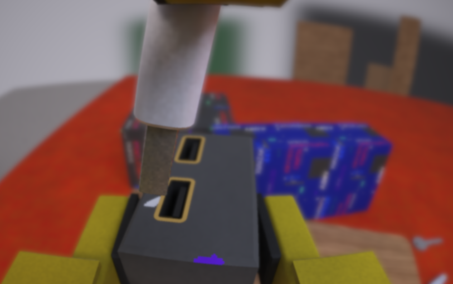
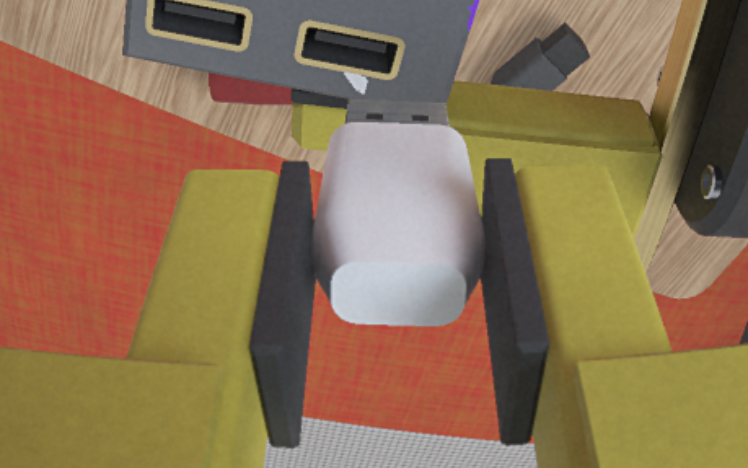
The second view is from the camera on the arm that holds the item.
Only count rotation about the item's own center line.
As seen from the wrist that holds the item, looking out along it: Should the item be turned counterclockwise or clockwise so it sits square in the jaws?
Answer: counterclockwise

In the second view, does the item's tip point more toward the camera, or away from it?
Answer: away

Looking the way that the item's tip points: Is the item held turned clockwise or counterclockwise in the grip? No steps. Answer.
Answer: clockwise

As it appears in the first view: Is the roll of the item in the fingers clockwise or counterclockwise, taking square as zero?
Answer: clockwise

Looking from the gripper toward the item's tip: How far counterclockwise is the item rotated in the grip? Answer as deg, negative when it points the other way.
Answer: -3
